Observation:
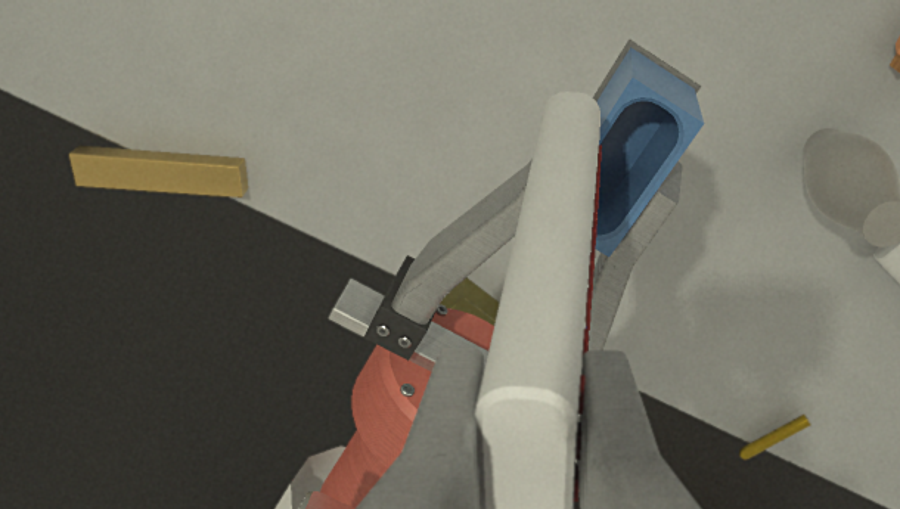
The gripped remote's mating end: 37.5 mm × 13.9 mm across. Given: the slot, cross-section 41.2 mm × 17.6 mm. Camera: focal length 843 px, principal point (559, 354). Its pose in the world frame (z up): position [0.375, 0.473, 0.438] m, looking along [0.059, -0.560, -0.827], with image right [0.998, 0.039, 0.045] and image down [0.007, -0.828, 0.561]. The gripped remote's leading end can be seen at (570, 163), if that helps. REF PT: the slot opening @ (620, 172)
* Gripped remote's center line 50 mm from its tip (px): (555, 267)
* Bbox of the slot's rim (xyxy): [564, 102, 678, 236]
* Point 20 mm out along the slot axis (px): (620, 199)
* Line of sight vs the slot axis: 19.9°
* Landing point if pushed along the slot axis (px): (573, 139)
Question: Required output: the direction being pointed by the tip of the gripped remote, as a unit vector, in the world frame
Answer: [0.11, 0.06, -0.99]
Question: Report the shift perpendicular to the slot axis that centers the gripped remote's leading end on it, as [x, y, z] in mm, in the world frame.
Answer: [13.2, -8.6, 1.7]
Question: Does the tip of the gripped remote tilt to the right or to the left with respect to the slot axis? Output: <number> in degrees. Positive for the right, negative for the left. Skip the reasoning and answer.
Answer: 0.4
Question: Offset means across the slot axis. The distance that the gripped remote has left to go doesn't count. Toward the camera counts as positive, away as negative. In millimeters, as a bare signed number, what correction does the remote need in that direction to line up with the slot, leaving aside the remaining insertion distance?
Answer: -8.6
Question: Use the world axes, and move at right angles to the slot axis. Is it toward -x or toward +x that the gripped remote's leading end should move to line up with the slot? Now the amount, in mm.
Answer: +x, 13.2 mm
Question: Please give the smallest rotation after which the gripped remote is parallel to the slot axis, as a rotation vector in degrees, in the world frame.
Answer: [-5, 0, -1]
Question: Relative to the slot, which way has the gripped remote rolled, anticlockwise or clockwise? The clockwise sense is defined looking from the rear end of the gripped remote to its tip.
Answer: Anticlockwise
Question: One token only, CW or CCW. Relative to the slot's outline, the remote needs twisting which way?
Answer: CW
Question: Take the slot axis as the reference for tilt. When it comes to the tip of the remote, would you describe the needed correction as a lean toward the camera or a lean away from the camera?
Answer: Away
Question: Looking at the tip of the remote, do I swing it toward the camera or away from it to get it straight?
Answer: Away
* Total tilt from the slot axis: 5.1°
